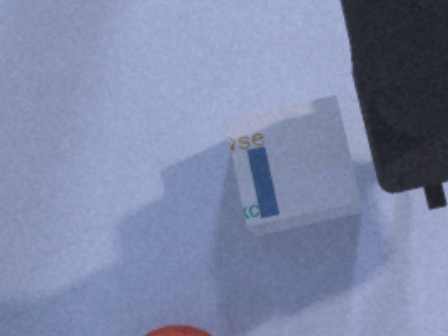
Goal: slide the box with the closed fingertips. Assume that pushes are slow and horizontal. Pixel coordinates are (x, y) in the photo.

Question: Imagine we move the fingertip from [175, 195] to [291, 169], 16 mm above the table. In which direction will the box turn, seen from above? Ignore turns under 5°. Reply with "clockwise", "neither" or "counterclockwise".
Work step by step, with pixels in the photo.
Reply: In the photo, it goes mostly right.
The center of mass is at [294, 167].
The push's line passes through the center of mass.
Pushing right, through the center of mass, slides it with almost no turn.
Answer: neither
